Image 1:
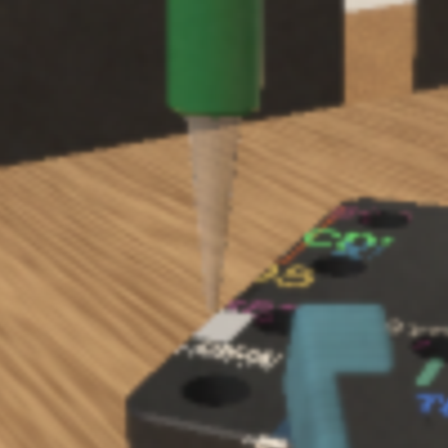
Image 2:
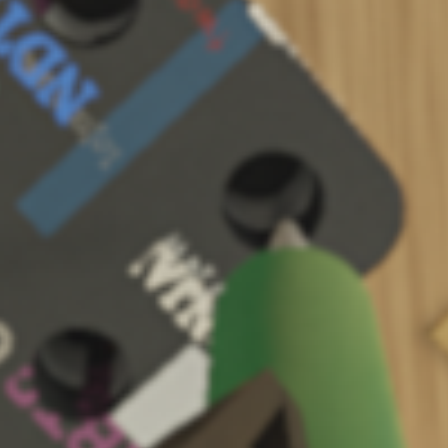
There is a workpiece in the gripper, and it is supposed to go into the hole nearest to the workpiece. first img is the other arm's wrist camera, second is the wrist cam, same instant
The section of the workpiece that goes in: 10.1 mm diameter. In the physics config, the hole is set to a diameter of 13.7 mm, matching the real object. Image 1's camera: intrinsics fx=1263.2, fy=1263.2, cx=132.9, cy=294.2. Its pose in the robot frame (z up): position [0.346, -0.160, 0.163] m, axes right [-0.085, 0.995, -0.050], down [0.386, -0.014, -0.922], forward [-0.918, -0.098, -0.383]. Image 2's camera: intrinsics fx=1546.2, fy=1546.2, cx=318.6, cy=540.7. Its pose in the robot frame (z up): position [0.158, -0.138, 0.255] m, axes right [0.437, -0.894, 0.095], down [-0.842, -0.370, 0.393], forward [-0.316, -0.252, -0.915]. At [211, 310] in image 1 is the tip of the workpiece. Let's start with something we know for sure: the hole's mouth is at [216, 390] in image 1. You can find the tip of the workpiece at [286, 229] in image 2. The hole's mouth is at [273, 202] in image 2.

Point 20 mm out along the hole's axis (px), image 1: [213, 294]
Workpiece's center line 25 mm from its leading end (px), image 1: [213, 180]
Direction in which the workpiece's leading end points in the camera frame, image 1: [0.01, 0.94, 0.33]
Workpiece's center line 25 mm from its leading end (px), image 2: [290, 287]
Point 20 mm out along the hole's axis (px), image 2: [285, 235]
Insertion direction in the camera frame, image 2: [-0.10, -0.39, 0.91]
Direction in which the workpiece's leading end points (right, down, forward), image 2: [-0.04, -0.43, 0.90]
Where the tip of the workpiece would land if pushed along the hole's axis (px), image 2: [276, 202]
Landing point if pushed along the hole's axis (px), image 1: [214, 390]

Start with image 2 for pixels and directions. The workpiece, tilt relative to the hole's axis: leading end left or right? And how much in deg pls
3 degrees right

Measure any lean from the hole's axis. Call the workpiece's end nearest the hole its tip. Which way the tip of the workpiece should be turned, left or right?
It should be turned to the left.

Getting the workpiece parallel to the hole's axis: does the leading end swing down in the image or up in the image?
Down
